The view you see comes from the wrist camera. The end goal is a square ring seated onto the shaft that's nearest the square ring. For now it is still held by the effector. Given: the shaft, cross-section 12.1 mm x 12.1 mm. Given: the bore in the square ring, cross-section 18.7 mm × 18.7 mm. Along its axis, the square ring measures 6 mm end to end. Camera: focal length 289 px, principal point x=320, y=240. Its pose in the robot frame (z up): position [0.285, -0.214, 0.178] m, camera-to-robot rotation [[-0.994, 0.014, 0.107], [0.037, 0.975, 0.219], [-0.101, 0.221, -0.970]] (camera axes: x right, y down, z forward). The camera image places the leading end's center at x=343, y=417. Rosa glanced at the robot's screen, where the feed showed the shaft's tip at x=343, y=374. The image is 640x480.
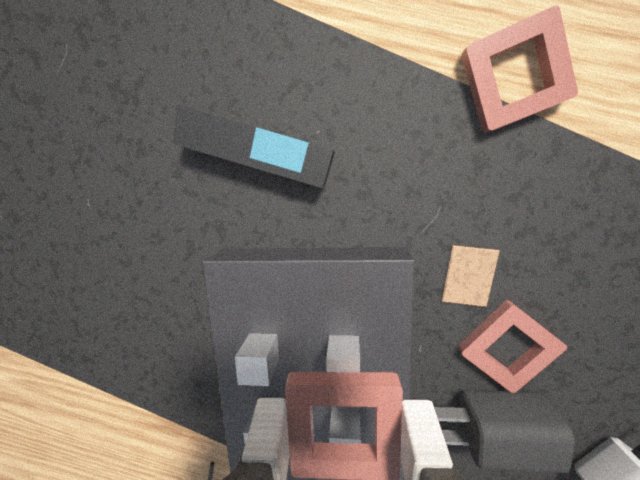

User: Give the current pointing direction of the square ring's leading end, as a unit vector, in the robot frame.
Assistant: [0.04, 0.00, -1.00]

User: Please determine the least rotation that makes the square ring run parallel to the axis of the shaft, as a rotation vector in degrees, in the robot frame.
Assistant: [0, 2, 0]

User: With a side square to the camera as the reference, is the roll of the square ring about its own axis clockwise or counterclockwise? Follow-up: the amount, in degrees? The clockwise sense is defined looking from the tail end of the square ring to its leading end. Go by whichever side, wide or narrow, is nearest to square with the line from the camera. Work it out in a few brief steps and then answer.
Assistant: Across its leading end, its midline runs from x=291, y=416 to x=397, y=418
Square to the camera, that would run from x=291, y=416 to x=397, y=418
So it's rolled about 0°
=> 0°

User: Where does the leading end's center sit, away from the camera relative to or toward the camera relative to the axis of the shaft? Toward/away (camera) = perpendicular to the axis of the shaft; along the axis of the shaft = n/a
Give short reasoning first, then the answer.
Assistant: Leading end at x=343, y=417, shaft at x=343, y=374
Gap along the axis ≈ 18.1 mm
Pushed straight on, it lands at x=344, y=377
Its miss has a component of 2.5 px away from the camera
Scale that way ≈ 2.39 px/mm
Offset = 2.5 / 2.39 = 1.0 mm
=> away

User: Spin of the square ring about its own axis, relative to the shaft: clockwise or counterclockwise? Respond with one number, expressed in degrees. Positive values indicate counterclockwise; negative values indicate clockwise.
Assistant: 0

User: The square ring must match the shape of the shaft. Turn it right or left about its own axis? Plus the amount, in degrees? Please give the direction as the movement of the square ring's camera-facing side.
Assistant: 0°

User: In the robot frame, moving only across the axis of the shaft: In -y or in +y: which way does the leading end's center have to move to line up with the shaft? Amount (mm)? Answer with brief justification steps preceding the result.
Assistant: Move right ≈ -0.5 mm, along [-1.00, 0.04, 0.00]
Move away from the camera ≈ -1.0 mm, along [0.04, 1.00, 0.00]
y: -0.5 × 0.04 + -1.0 × 1.0 = -1.0 mm
=> -y, 1.0 mm

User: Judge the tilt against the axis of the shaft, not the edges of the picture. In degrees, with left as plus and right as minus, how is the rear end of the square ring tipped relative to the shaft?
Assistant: -2°

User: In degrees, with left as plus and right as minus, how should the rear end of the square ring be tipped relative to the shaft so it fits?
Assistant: +2°

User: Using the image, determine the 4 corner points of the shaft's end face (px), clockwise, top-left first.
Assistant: x=326, y=359, x=360, y=360, x=360, y=389, x=327, y=388

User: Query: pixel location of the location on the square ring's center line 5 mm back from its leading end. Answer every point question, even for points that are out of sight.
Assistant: x=343, y=432

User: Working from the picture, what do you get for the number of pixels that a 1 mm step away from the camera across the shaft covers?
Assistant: 2.4

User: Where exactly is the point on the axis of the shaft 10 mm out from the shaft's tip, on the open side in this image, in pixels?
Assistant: x=342, y=395

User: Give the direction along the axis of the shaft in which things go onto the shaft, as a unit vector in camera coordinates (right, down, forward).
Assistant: [0.10, -0.22, 0.97]

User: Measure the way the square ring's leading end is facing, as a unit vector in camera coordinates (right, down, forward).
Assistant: [0.06, -0.22, 0.97]

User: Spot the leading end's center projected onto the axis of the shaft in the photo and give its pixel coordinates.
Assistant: x=342, y=414

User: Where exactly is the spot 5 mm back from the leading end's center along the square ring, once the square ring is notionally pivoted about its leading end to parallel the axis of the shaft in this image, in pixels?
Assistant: x=343, y=432

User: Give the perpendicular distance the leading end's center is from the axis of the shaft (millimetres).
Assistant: 1.1 mm
